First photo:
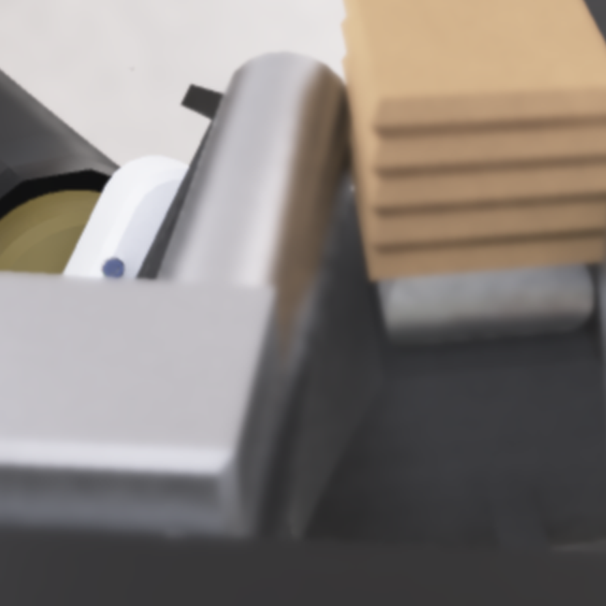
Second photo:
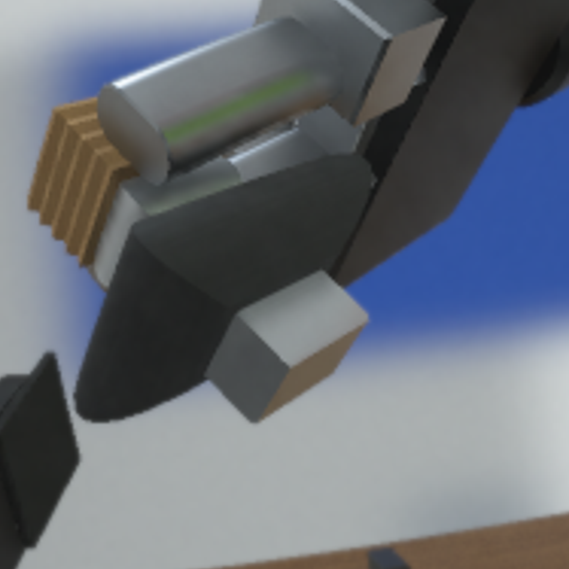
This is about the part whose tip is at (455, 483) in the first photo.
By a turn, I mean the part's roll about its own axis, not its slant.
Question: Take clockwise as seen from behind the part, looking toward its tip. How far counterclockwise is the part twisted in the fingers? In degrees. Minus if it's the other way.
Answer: 12

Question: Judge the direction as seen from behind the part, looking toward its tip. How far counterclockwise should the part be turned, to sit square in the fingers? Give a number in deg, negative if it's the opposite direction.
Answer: -12

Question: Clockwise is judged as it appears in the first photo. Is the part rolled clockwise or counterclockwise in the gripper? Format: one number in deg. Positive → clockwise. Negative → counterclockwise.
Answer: -12
